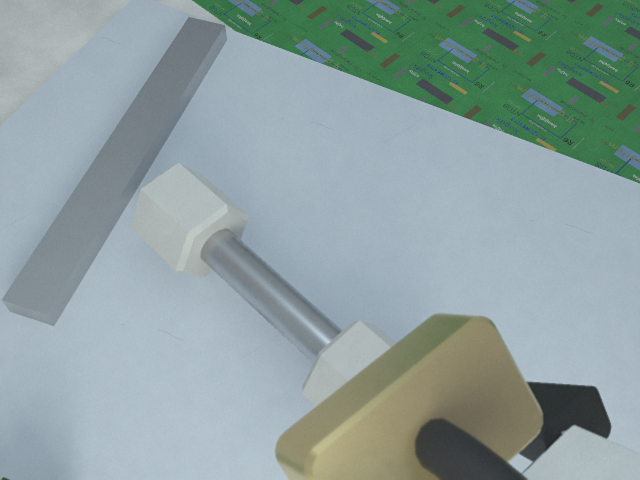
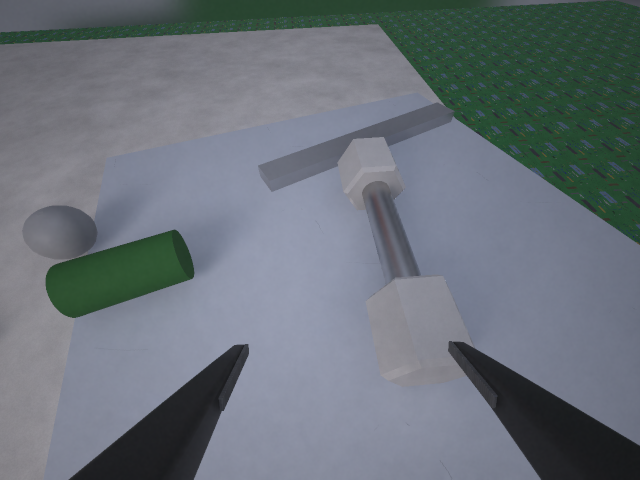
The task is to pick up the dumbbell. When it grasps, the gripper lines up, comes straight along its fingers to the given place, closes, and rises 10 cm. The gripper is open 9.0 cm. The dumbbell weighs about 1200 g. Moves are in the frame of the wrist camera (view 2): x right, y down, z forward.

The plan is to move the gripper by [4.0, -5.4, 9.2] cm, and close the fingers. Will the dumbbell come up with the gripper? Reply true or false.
true

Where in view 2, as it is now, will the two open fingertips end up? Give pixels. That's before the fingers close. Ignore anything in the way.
[329, 234] and [443, 232]

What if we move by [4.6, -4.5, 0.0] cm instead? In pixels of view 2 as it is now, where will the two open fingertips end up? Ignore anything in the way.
[350, 248] and [550, 245]

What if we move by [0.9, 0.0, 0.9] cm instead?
[272, 340] and [458, 338]
